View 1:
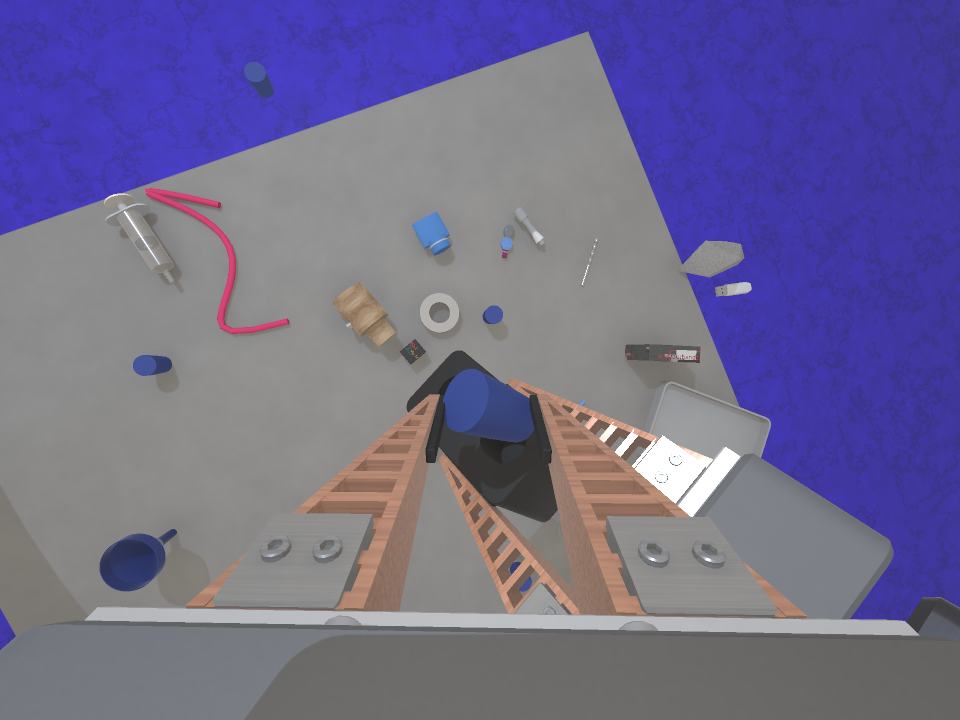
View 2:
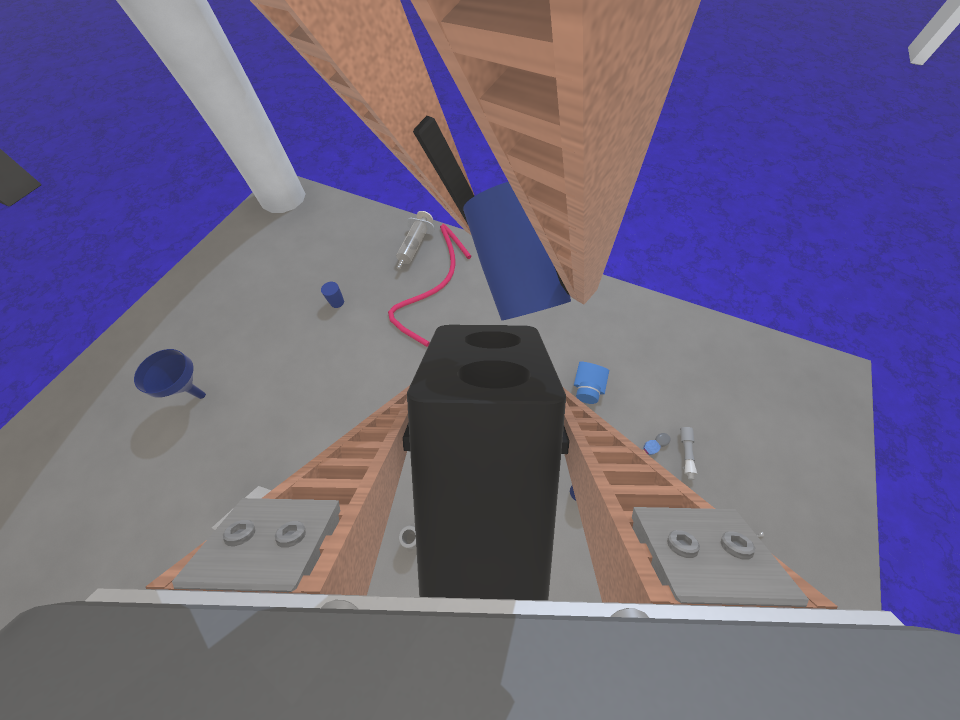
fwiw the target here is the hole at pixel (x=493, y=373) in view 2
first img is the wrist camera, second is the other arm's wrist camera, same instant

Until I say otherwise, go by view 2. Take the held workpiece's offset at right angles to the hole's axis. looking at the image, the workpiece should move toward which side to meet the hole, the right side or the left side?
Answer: the left side
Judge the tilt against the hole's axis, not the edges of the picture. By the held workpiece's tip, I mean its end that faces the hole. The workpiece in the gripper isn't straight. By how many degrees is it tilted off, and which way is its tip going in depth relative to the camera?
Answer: 13°, tip toward the camera
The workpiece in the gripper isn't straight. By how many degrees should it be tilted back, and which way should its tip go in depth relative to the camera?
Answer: 13°, tip away from the camera
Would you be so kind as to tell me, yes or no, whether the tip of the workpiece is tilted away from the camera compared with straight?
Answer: No
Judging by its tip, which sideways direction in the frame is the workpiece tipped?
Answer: Right
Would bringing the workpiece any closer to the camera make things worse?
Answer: Yes
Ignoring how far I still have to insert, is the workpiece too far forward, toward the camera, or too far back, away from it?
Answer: It's too far forward.
